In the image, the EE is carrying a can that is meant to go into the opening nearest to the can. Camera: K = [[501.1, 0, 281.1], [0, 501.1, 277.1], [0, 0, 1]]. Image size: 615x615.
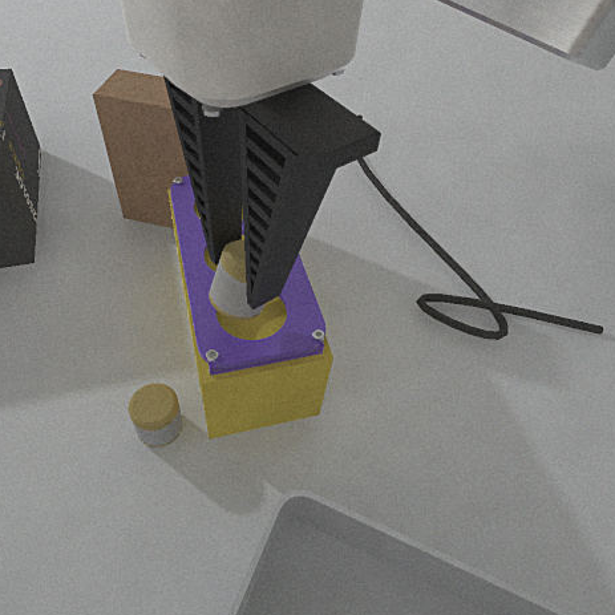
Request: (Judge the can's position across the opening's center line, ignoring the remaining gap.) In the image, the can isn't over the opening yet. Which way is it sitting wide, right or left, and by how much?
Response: Left, 8 mm
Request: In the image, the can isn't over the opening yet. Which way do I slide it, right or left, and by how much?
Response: Right, 8 mm
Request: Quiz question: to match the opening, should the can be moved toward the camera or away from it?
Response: Away from it
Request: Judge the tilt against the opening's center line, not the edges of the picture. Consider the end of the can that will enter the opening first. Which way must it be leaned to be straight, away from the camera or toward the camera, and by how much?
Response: Away from the camera, 9°
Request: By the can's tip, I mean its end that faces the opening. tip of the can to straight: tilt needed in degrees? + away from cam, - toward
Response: +9°
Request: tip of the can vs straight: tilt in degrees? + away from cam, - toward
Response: -9°
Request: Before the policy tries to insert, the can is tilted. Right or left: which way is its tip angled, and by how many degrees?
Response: Left, 16 degrees
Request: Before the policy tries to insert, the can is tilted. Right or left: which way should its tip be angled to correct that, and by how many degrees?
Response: Right, 16 degrees
